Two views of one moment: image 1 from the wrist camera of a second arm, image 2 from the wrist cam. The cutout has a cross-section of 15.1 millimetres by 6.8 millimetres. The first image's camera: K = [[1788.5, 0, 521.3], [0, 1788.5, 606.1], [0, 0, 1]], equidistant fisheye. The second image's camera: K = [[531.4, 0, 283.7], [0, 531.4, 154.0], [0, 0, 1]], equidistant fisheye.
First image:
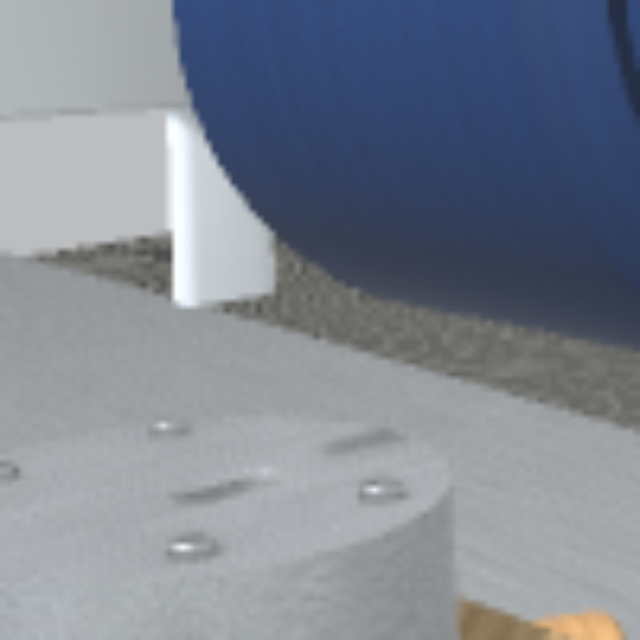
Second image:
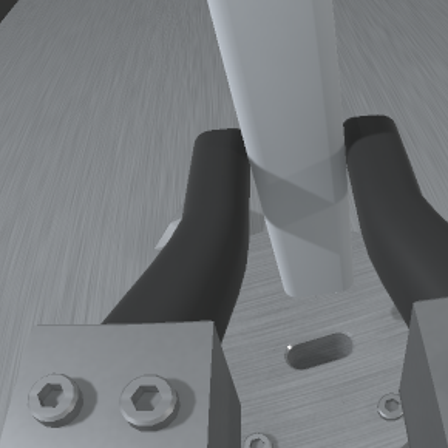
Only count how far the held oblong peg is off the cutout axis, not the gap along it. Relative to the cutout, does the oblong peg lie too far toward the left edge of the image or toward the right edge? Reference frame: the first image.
It lies too far toward the right edge.
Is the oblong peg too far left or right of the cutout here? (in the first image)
right
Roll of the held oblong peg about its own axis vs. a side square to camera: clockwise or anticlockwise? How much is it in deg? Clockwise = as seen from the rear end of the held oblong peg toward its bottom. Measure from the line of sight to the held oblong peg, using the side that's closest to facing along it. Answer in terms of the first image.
Can't tell exactly from this view: probably between 17.0 degrees anticlockwise and 46.0 degrees anticlockwise. I'd look again from closer, or from another side.
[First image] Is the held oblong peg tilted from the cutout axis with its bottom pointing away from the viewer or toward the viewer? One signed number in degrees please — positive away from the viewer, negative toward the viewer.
+6.5
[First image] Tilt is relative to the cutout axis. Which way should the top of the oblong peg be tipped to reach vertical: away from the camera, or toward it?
away
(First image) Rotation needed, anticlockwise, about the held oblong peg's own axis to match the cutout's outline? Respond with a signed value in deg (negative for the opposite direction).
+11.6
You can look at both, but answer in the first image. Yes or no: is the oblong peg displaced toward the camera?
No
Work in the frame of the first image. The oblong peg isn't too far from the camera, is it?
Yes, it is.
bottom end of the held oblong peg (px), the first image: [224, 295]
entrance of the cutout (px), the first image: [227, 486]
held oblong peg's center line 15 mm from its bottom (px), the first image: [221, 179]
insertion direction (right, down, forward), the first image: [0.03, 0.93, 0.35]
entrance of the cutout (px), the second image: [320, 349]
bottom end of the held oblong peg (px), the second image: [318, 282]
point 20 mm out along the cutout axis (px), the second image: [312, 299]
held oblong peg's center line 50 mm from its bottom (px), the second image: [281, 67]
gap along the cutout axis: 24.7 mm
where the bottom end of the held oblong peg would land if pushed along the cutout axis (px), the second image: [327, 347]
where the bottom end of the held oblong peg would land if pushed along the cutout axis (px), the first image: [238, 483]
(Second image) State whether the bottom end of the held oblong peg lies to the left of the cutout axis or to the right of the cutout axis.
right
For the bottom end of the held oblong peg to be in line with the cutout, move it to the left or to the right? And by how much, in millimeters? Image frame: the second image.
left, 1.7 mm
